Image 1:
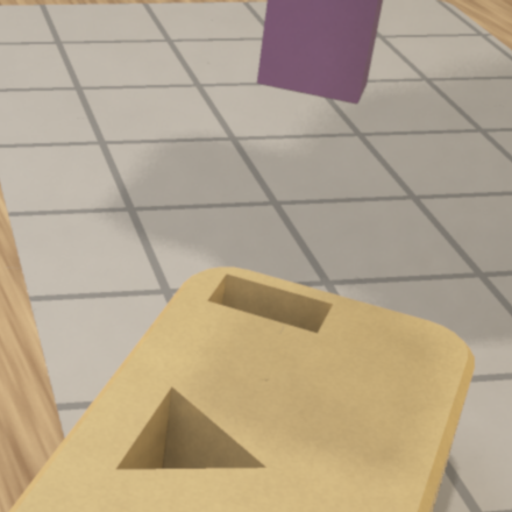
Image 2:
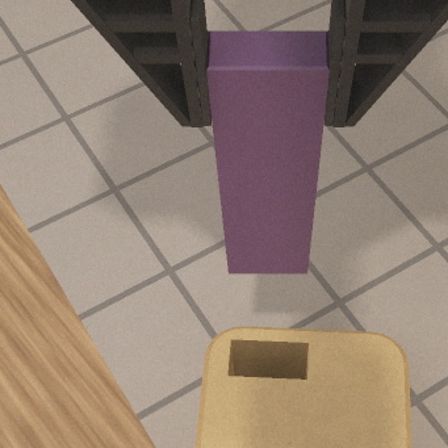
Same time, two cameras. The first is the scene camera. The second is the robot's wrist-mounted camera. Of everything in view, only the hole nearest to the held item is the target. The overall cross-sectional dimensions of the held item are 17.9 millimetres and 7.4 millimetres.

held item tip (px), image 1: [311, 85]
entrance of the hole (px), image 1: [270, 302]
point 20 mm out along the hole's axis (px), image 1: [285, 212]
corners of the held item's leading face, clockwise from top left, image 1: [269, 68], [363, 87], [355, 104], [259, 84]
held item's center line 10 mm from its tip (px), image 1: [319, 33]
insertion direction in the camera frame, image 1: [-0.04, 0.85, 0.53]
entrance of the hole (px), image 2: [268, 359]
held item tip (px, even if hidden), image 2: [268, 260]
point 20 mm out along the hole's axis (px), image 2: [268, 324]
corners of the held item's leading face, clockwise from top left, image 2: [230, 247], [305, 247], [305, 272], [230, 272]
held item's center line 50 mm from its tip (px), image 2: [268, 121]
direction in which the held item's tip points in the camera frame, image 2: [0.00, 0.38, 0.92]
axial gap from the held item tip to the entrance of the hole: 43.6 mm
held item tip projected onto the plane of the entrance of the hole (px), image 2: [269, 346]
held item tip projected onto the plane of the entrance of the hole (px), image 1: [275, 292]

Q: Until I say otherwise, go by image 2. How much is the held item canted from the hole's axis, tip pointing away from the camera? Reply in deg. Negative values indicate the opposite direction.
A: +6

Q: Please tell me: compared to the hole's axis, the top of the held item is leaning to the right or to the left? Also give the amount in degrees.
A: 0°

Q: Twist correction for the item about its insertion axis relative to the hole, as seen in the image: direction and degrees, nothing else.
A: clockwise 3°

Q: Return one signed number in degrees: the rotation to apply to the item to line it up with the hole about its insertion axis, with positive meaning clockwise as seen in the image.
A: 3

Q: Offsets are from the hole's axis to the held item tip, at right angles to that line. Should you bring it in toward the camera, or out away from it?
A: In toward the camera

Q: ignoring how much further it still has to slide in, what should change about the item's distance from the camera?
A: make it closer
